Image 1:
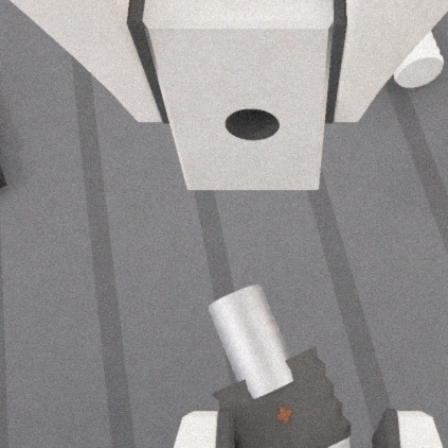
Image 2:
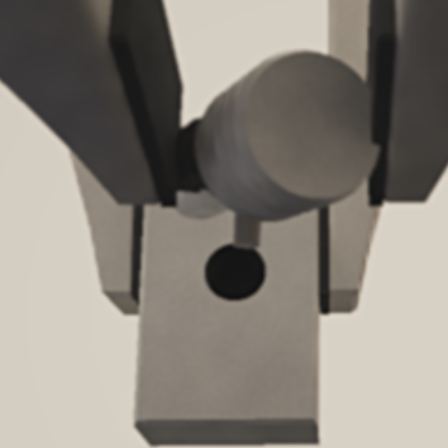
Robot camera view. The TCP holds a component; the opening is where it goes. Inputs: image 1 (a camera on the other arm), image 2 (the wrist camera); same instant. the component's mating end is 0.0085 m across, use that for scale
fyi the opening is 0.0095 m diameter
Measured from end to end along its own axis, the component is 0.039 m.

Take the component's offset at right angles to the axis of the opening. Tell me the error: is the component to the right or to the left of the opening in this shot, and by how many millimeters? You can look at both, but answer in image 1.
To the left, 2 millimeters
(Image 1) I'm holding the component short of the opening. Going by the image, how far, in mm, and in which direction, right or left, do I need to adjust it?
2 mm, right
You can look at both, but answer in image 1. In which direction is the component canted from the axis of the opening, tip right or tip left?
left
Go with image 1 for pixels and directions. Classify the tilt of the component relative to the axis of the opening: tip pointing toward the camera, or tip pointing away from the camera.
toward
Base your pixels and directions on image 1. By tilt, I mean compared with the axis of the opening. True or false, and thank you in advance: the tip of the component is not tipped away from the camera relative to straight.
True
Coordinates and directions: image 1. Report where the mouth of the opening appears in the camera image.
(252, 125)
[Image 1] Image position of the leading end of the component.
(233, 295)
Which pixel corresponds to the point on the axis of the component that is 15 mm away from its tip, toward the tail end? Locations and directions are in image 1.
(273, 390)
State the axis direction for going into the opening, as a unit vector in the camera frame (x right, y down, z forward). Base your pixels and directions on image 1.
[0.00, -0.87, 0.49]
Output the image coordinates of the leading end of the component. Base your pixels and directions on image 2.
(196, 186)
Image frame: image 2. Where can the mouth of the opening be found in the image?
(235, 271)
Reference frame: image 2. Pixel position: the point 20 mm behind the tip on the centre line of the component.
(249, 159)
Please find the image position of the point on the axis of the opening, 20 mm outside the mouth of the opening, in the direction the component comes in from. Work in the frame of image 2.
(221, 219)
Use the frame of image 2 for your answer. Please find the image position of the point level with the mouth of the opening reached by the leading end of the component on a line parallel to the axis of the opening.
(222, 273)
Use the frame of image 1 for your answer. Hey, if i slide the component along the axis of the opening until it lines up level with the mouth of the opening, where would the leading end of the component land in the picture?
(240, 125)
